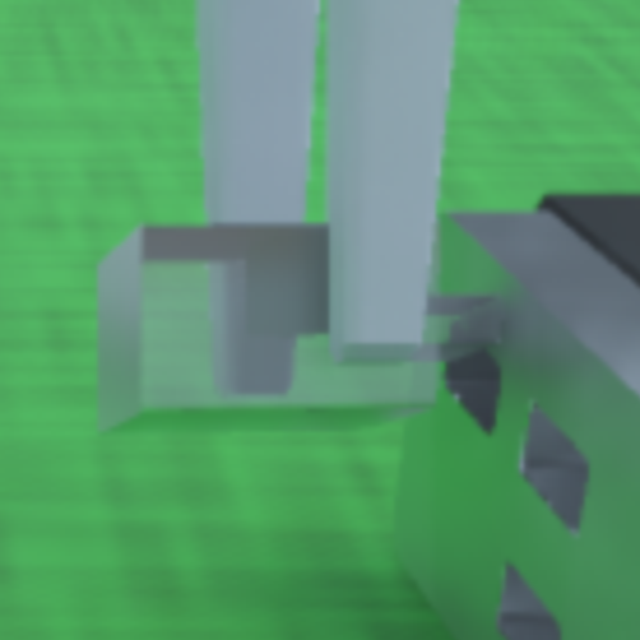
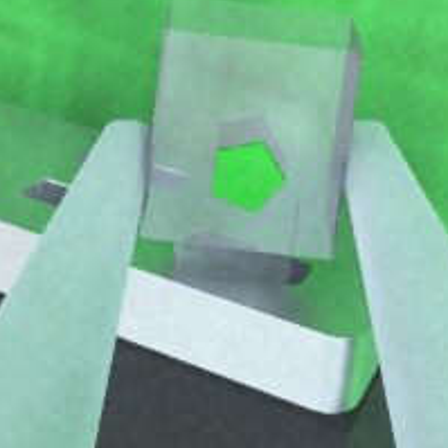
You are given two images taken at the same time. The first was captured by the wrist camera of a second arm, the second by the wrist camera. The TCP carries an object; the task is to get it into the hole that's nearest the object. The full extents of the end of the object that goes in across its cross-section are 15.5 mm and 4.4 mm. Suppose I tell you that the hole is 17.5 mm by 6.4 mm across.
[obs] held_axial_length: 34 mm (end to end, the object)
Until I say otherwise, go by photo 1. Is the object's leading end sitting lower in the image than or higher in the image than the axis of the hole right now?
higher
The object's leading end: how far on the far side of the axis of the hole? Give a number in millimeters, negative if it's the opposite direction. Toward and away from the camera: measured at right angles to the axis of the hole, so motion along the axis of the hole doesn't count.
-1.5
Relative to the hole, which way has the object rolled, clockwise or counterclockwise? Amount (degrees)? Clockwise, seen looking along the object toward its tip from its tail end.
23° counterclockwise
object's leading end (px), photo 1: (477, 328)
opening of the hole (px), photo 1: (471, 376)
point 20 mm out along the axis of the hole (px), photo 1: (262, 380)
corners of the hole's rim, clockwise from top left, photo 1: (452, 317), (502, 371), (492, 438), (443, 381)
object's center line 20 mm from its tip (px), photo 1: (265, 332)
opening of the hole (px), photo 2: (244, 256)
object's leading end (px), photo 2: (230, 269)
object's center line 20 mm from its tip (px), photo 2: (249, 125)
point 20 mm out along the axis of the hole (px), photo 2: (263, 116)
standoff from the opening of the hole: 0.2 mm
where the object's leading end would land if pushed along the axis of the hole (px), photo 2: (230, 270)
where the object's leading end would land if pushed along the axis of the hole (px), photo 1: (479, 328)
